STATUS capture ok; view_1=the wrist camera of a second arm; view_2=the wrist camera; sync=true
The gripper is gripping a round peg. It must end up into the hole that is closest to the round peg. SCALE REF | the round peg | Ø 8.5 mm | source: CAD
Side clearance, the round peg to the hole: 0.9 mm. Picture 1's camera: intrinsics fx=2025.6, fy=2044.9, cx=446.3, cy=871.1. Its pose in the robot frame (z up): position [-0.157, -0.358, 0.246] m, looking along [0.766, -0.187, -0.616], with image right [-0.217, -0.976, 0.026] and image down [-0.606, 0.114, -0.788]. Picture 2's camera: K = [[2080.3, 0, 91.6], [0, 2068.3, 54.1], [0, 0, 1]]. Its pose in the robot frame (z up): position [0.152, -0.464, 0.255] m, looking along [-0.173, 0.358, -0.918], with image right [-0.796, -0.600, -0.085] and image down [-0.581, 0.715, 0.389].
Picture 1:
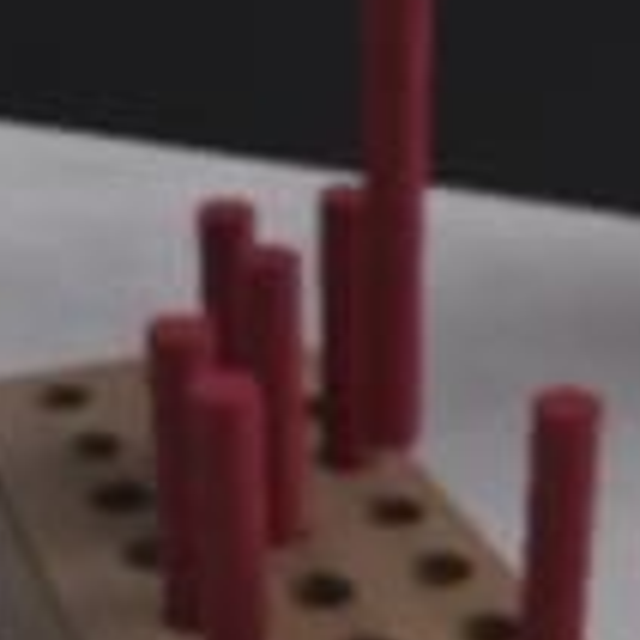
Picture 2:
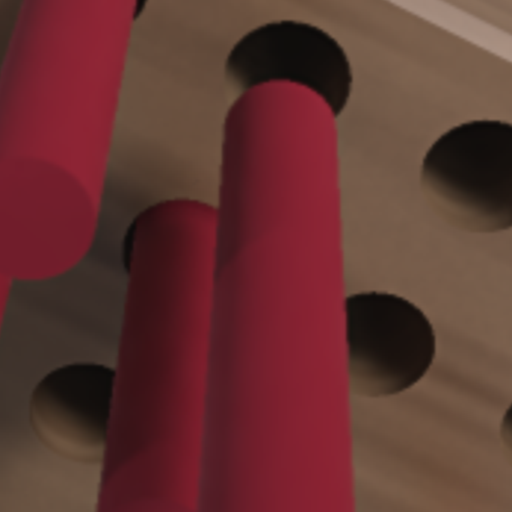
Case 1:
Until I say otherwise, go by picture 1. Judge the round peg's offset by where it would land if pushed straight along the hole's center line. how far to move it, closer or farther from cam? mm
closer, 1 mm
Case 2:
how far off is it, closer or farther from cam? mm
farther, 1 mm
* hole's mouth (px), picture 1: [391, 511]
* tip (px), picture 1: [392, 438]
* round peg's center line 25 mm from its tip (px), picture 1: [393, 271]
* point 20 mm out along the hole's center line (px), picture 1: [392, 385]
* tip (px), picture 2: [280, 132]
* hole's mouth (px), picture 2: [287, 79]
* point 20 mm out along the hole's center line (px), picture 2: [287, 190]
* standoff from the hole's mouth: 11 mm
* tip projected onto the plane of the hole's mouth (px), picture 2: [280, 72]
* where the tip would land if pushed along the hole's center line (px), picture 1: [391, 509]
